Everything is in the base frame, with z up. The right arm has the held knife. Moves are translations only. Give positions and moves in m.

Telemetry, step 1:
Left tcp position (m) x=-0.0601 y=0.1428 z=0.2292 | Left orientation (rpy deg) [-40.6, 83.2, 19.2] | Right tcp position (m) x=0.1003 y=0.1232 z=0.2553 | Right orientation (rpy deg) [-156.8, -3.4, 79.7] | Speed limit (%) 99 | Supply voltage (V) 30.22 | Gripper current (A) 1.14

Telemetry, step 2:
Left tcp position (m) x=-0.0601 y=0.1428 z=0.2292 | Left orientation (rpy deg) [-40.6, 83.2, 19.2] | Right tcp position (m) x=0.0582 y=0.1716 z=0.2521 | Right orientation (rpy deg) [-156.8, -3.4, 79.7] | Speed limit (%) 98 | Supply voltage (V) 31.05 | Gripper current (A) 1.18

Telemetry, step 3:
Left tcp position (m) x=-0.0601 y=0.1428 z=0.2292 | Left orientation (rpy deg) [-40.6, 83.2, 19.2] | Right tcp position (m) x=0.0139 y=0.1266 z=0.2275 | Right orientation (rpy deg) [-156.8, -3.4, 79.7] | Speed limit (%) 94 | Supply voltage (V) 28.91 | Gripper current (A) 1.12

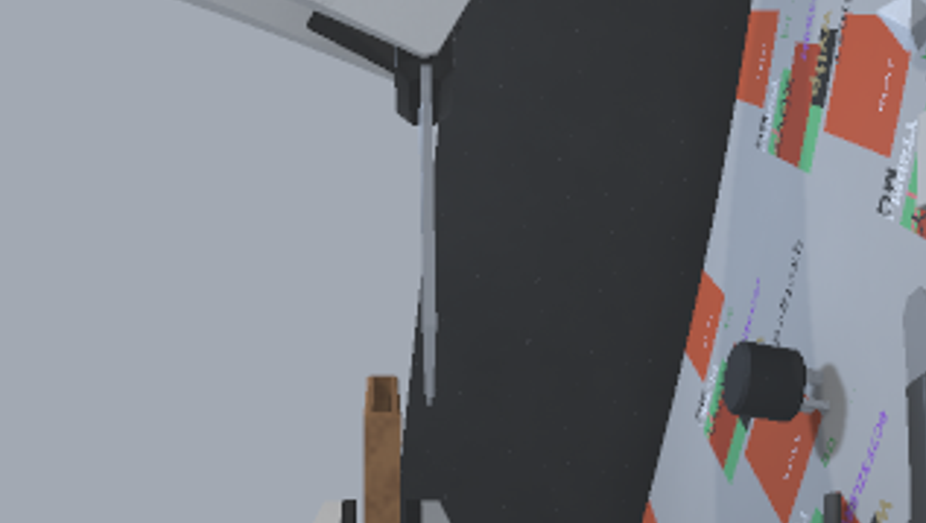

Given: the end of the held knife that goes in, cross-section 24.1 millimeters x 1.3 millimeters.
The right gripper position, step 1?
x=0.1003 y=0.1232 z=0.2553
